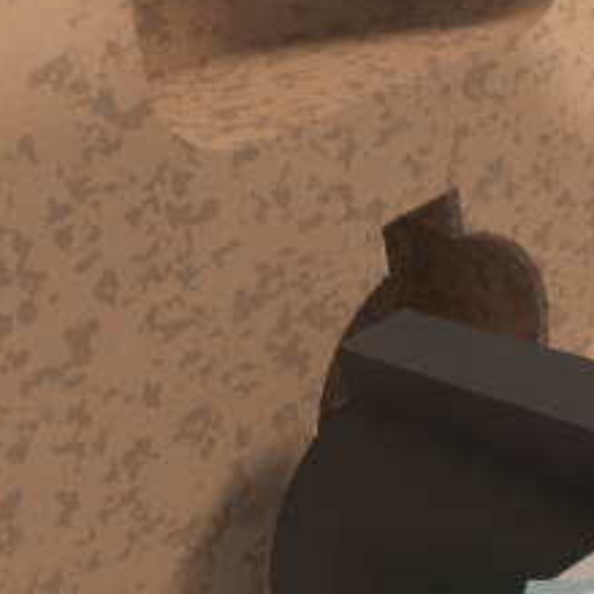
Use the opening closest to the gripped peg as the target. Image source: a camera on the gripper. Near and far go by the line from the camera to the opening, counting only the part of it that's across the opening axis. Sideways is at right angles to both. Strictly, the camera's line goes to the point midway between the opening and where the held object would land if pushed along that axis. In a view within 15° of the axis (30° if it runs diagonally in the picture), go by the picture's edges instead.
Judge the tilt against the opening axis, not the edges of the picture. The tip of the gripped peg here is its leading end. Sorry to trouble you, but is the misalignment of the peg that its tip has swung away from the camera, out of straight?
Yes
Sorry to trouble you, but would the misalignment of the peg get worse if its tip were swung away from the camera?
Yes
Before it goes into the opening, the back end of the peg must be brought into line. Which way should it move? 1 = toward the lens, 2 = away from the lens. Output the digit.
2
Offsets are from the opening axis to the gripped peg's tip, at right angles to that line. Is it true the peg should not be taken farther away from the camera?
No
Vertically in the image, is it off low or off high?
Low
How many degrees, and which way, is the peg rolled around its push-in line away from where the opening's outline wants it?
2° clockwise.
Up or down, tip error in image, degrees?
Down 6°
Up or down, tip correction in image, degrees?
Up 6°
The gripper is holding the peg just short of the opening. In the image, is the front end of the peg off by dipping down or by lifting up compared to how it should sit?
down
